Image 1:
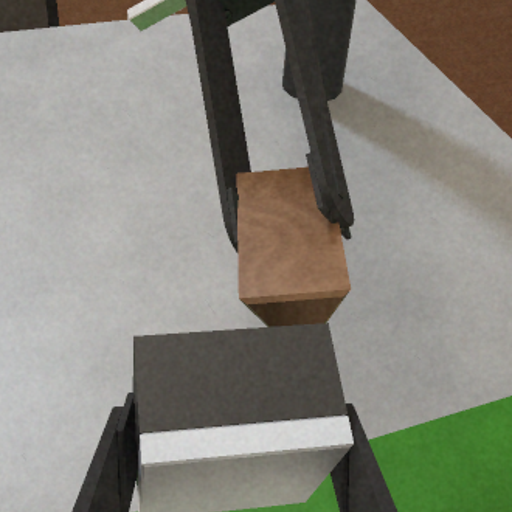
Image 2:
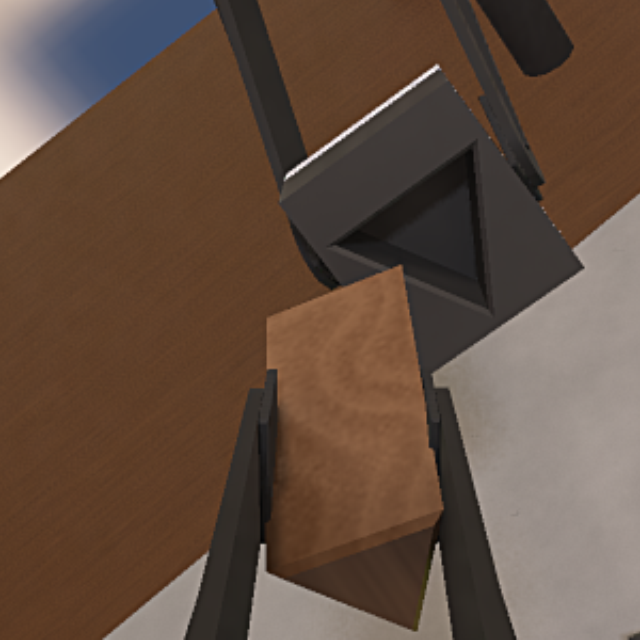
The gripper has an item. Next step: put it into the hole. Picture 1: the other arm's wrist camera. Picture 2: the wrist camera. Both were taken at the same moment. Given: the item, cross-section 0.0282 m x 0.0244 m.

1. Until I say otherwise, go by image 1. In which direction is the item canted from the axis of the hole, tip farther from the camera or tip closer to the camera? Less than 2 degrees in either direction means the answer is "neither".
closer
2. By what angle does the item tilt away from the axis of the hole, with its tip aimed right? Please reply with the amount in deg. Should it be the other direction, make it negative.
-5
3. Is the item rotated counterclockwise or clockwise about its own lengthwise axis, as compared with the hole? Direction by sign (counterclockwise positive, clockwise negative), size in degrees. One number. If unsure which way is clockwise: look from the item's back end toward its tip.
-12
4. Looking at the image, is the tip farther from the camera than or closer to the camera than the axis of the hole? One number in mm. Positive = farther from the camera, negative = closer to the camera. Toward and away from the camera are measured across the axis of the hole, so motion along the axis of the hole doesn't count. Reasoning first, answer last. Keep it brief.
Image 1: tip at (296, 320), hole at (221, 372)
Image 2: tip at (350, 316), hole at (432, 235)
Let g be the gap along the axis, d the offset away from image 1's camera, and s the offset to the right in image 1
s ≈ 20.5 mm
In image 1 it looks 10.5 mm out along the axis: 0.93 g - 0.36 d + 0.02 s = 10.5
In image 2 it looks 11.0 mm out along the axis: 0.29 g + 0.94 d + 0.15 s = 11.0
Solving: g = 12.6 mm, d = 4.5 mm
Answer: +4.5
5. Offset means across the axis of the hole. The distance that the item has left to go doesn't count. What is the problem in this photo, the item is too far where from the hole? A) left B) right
B
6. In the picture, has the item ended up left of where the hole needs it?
No
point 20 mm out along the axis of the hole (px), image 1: (212, 298)
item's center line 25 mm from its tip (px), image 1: (290, 256)
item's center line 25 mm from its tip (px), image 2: (359, 412)
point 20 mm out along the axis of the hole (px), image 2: (440, 266)
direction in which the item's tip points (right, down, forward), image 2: [-0.06, -0.50, 0.86]
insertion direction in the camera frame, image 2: [0.00, -0.17, 0.99]
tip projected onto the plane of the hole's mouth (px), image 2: (350, 294)
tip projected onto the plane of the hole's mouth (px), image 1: (305, 366)
